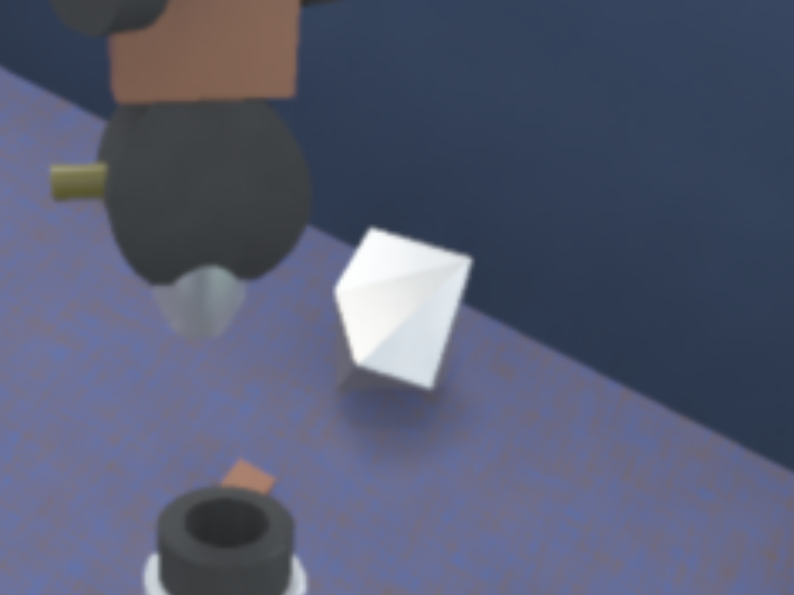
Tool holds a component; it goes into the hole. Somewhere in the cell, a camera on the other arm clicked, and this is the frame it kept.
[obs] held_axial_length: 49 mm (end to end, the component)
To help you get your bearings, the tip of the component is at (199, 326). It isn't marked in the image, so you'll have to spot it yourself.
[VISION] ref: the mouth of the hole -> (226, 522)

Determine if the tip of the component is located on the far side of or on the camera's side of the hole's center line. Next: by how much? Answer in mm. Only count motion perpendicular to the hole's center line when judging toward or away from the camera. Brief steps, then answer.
Tip at (199, 326), hole at (226, 522)
Gap along the axis ≈ 22.5 mm
Pushed straight in, it lands at (197, 502)
Its miss has a component of 18.9 px away from the camera
Scale that way ≈ 5.0 px/mm
Offset = 18.9 / 5.0 = 3.8 mm
=> far side, 3.8 mm

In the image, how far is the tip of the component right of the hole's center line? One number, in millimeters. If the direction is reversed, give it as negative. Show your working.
Tip at (199, 326), hole at (226, 522)
Gap along the axis ≈ 22.5 mm
Pushed straight in, it lands at (197, 502)
Its miss has a component of 29.4 px left
Scale that way ≈ 8.72 px/mm
Offset = 29.4 / 8.72 = 3.4 mm
=> -3.4

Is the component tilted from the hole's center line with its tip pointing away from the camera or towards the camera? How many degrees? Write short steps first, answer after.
Tip at (199, 326)
30 mm back along its center line: (202, 22)
If it were straight, that would be at (202, 22)
The difference has a component of 0.0 px towards the camera
At about 2.47 px/mm, that's 0.0 / 2.47 = 0.0 mm
Its back end leans asin(0.0 / 30) = 0° that way
=> 0°

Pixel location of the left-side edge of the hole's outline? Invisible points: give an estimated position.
(183, 521)

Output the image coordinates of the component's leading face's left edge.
(171, 325)

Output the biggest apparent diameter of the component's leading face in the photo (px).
56 px

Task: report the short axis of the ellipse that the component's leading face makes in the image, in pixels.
25 px

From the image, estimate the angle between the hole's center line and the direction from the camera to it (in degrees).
55°

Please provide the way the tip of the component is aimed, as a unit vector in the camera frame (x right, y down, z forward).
[-0.01, 0.82, 0.57]
